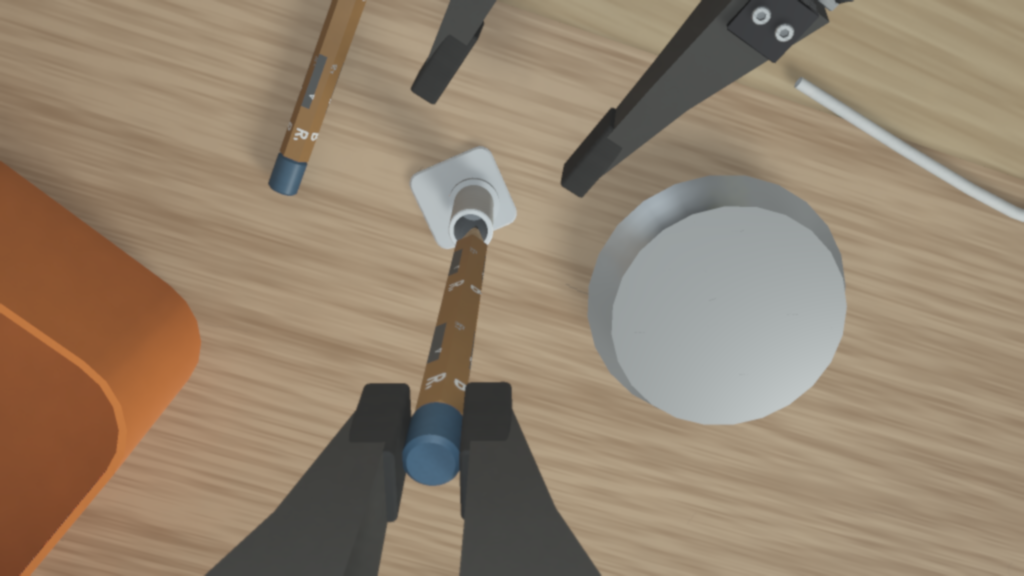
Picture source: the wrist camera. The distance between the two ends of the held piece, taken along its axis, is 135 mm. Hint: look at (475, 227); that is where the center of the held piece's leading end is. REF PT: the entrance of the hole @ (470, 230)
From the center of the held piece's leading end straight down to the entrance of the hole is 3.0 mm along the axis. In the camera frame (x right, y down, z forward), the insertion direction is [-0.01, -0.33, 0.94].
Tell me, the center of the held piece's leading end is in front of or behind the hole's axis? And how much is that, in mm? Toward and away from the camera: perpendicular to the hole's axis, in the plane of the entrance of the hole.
2.2 mm in front
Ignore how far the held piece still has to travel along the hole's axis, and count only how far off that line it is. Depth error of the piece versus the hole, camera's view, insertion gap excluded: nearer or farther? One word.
nearer
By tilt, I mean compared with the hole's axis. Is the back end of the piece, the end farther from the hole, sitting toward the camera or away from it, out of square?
Away from it
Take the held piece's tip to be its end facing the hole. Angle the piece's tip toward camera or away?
away
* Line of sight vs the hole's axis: 16 deg
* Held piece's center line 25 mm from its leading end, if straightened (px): (473, 249)
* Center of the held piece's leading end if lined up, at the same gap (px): (470, 233)
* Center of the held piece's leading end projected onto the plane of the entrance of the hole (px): (475, 224)
